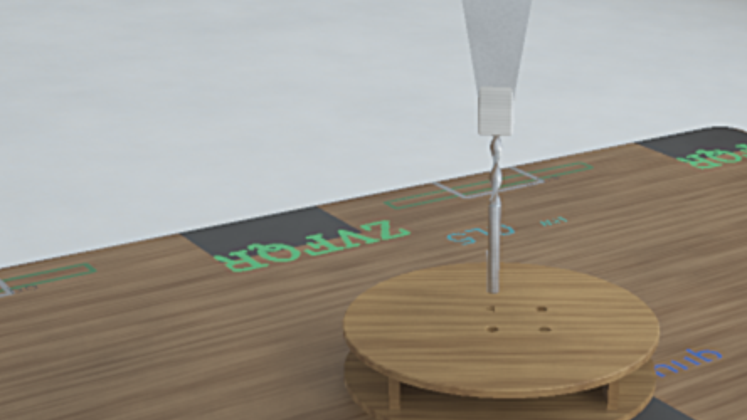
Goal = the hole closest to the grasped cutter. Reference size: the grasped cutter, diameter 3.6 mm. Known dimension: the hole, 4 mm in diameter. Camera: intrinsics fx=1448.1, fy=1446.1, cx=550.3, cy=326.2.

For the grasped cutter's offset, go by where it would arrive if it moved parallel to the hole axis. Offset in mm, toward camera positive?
-5 mm
